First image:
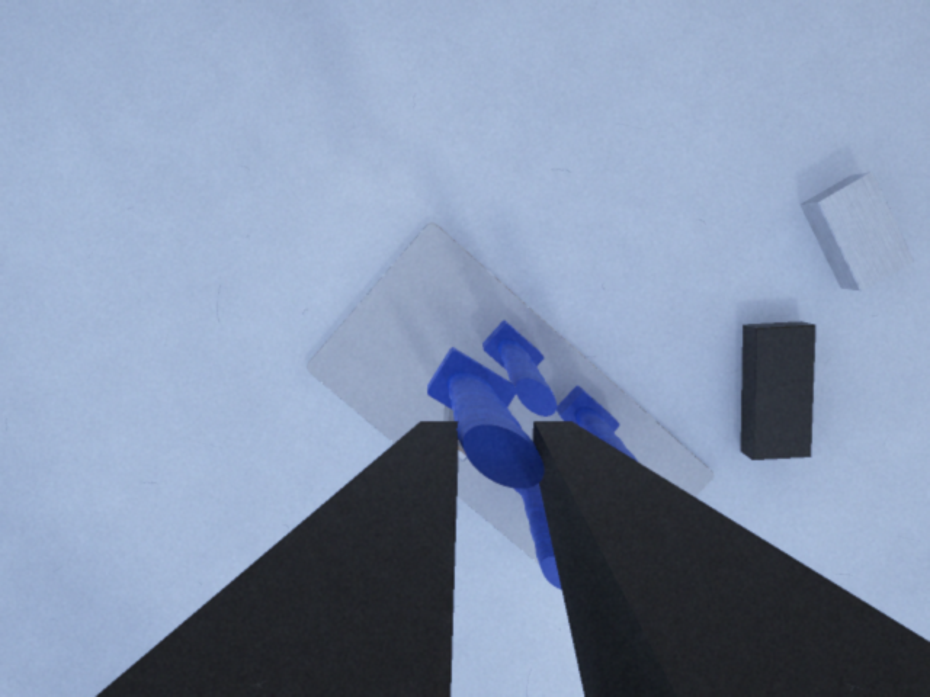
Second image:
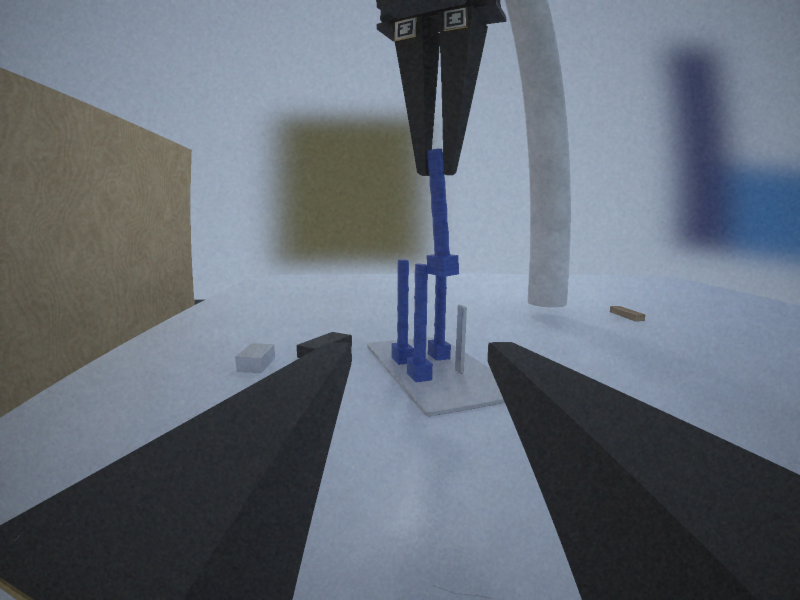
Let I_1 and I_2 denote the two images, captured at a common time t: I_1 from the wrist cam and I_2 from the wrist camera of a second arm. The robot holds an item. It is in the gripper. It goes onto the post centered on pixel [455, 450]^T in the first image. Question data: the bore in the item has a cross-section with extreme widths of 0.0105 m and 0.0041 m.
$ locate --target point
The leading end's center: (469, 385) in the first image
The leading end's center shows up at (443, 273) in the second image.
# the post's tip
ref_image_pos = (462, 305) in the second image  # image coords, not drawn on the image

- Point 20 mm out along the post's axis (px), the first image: (454, 471)
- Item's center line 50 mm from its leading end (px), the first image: (484, 416)
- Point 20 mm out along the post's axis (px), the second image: (463, 278)
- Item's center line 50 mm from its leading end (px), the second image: (438, 199)
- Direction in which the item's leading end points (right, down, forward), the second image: [0.08, 0.97, 0.23]
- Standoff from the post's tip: 25.7 mm
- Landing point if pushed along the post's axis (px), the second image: (442, 311)
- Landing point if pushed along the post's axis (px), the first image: (468, 367)

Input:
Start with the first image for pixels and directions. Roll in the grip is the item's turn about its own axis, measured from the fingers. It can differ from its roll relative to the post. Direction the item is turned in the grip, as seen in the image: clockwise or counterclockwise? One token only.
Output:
clockwise

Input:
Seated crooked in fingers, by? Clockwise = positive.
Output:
+32°

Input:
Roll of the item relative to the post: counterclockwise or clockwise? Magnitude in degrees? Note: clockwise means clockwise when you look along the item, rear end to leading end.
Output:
Counterclockwise, 10 deg

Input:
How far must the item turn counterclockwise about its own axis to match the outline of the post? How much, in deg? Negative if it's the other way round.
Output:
-10

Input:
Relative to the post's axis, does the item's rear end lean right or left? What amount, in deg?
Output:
Right, 2 deg

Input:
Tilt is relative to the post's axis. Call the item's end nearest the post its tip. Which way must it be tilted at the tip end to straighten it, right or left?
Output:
right

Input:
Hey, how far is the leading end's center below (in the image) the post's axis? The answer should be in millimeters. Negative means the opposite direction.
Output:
-27.1

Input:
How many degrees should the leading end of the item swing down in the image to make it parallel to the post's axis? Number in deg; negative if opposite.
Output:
-5

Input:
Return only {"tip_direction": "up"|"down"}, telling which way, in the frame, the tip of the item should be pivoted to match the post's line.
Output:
{"tip_direction": "up"}

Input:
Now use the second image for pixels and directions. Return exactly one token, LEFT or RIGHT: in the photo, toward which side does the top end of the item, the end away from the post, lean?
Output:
LEFT

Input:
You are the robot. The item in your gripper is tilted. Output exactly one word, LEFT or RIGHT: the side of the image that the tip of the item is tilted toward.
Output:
RIGHT

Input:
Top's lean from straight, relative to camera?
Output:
4° toward the camera.

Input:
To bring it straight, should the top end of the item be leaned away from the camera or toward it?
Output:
Lean it 4 degrees away from the camera.
